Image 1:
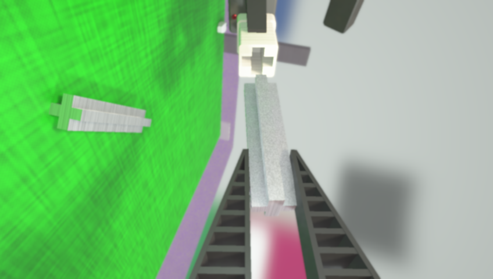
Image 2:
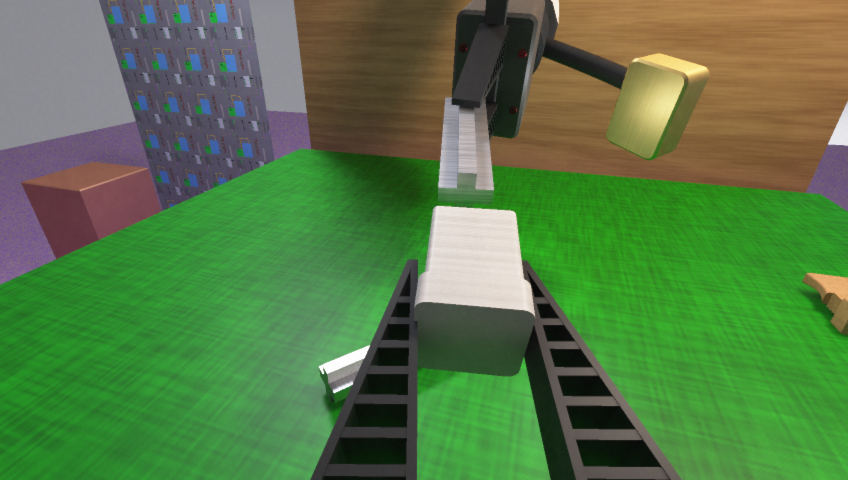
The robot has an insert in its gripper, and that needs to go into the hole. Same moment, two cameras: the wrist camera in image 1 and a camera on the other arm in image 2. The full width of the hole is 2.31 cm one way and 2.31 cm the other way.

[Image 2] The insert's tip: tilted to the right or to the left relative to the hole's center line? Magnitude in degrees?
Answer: right, 1 deg
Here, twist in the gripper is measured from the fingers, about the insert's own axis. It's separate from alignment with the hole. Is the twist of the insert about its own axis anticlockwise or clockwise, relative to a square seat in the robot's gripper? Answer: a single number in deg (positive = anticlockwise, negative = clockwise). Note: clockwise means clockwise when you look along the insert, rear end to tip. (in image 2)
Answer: 0
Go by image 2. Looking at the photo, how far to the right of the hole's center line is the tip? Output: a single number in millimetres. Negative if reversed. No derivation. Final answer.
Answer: -2.3
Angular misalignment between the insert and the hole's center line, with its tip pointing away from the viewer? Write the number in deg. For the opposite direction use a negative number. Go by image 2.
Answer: 1
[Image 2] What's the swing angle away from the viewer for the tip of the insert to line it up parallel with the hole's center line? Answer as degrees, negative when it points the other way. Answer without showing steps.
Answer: -1
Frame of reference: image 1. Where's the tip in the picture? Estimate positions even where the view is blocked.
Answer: (259, 87)
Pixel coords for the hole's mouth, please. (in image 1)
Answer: (257, 61)
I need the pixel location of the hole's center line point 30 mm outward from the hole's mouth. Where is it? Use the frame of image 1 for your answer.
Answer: (259, 89)
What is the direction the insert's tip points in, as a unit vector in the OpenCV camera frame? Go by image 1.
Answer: [-0.03, -0.81, 0.59]
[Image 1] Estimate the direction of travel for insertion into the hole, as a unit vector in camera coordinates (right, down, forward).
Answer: [-0.01, -0.79, 0.61]
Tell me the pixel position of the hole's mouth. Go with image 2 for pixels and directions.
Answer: (470, 239)
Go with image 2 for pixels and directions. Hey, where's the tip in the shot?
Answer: (465, 196)
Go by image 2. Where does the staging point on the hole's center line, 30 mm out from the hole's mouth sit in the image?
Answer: (471, 190)
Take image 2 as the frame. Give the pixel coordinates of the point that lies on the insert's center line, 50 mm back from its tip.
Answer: (464, 133)
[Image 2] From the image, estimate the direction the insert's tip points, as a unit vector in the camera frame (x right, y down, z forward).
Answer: [-0.09, 0.67, -0.74]
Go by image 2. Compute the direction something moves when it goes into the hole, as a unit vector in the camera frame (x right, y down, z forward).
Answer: [-0.11, 0.65, -0.75]
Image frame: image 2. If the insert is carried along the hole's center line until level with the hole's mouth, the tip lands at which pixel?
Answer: (463, 238)
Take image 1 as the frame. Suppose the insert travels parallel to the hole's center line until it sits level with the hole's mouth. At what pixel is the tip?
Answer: (257, 64)
